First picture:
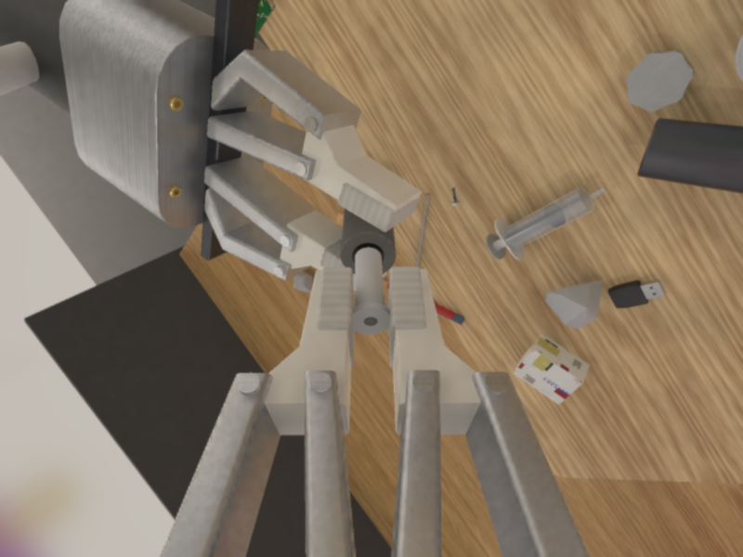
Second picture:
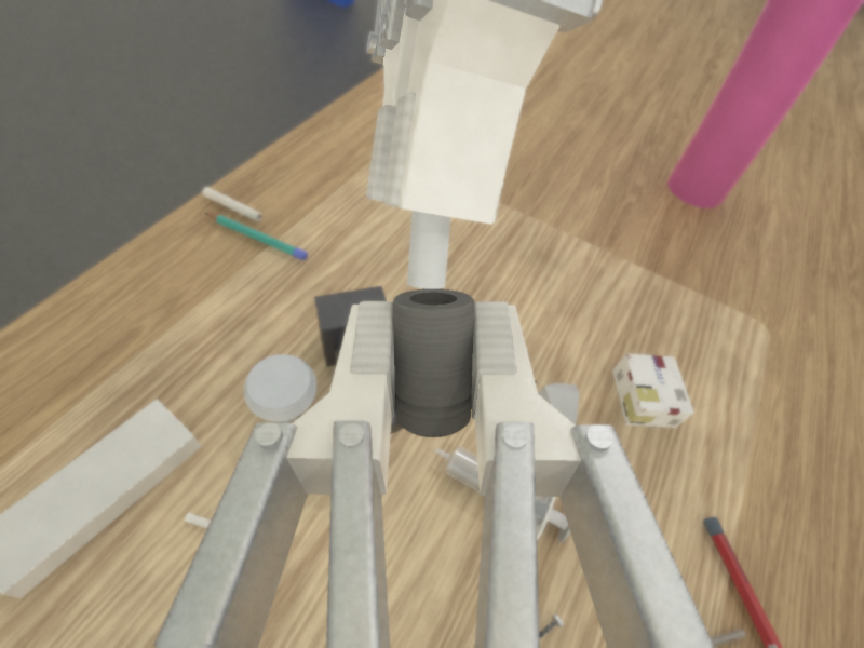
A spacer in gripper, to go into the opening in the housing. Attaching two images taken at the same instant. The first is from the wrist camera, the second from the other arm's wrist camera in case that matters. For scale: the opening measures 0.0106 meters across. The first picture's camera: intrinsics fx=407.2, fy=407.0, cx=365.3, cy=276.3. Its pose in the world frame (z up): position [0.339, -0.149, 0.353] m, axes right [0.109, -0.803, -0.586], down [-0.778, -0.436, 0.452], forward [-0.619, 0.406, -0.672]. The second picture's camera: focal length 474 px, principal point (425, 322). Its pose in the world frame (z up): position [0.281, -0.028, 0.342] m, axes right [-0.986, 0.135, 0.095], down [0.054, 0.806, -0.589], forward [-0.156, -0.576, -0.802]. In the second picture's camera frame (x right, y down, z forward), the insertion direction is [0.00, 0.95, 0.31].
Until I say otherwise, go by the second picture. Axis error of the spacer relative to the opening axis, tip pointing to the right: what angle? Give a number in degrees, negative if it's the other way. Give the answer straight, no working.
-4
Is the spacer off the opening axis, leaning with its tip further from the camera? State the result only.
no
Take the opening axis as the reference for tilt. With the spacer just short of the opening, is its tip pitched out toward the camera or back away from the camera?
Out toward the camera
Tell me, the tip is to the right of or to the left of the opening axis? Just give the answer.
left
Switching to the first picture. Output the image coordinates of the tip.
(368, 257)
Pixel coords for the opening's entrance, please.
(368, 256)
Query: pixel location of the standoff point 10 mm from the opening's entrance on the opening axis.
(368, 275)
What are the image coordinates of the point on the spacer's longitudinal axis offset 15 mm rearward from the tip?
(369, 291)
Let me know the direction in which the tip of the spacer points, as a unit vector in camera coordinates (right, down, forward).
[-0.02, -0.69, 0.73]
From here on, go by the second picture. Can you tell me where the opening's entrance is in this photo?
(433, 298)
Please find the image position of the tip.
(426, 285)
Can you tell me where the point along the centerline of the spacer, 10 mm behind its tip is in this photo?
(429, 239)
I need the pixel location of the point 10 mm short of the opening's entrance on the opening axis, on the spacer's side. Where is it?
(433, 253)
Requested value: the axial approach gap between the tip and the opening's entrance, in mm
3.2 mm
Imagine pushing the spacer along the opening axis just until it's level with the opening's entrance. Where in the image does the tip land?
(426, 298)
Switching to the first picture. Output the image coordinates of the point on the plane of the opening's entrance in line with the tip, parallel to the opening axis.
(368, 251)
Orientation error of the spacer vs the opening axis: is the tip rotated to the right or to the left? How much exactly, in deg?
left, 1°
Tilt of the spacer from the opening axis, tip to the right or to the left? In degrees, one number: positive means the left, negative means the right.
+1
